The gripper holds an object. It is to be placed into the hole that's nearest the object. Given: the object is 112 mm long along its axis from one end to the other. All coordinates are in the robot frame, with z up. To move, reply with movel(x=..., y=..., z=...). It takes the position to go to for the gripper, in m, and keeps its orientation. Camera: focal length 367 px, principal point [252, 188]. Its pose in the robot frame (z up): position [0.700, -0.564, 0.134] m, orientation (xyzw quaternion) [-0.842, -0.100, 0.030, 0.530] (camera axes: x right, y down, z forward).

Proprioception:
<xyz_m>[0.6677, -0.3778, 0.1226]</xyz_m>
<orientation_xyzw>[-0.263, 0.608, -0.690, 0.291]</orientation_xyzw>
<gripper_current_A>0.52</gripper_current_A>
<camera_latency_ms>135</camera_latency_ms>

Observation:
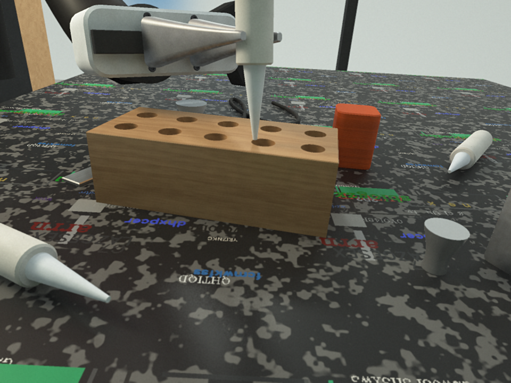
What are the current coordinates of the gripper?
[0.6677, -0.3778, 0.1226]
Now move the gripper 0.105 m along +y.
movel(x=0.6677, y=-0.2728, z=0.1226)
